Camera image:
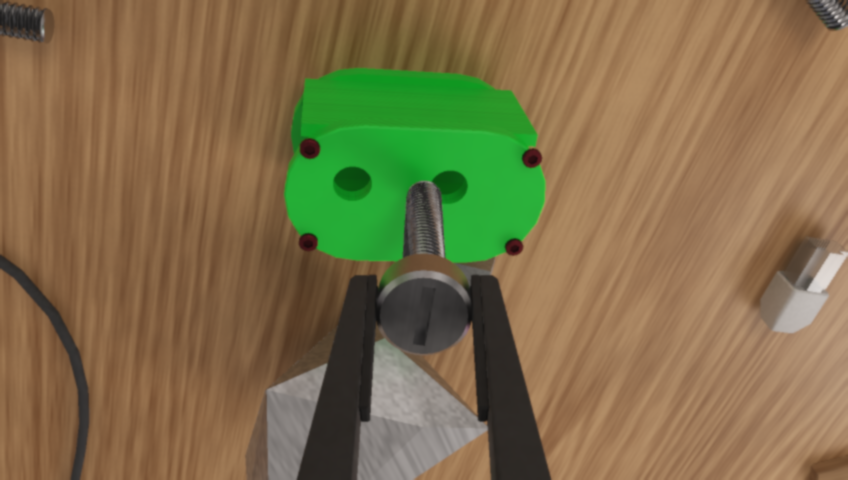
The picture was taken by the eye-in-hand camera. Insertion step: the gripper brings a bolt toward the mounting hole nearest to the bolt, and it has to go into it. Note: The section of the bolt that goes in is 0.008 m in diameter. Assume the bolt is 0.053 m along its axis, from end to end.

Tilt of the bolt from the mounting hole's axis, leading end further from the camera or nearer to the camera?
further

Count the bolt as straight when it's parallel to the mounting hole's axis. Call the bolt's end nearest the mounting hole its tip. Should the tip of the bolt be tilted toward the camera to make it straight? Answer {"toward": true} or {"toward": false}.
{"toward": true}

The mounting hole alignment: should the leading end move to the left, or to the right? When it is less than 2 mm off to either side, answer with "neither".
right

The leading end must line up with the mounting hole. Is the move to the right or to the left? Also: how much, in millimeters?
6 mm right

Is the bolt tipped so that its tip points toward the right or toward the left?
Its tip points toward the right.

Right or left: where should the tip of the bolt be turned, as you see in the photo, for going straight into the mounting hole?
left

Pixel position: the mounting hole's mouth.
[448, 187]

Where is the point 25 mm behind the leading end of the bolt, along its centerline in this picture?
[423, 242]

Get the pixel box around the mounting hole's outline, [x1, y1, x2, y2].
[429, 170, 467, 204]

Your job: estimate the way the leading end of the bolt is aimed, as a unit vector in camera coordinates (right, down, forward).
[0.00, -0.41, 0.91]

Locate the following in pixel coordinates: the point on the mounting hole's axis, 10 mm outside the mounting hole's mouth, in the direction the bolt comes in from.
[455, 209]

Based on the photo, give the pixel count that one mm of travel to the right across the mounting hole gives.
4.4

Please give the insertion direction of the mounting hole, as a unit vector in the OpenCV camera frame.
[-0.11, -0.54, 0.83]

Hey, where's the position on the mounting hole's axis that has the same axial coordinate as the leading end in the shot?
[450, 192]

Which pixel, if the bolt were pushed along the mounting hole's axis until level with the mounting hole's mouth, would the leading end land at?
[422, 191]

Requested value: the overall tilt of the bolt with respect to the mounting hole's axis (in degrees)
11
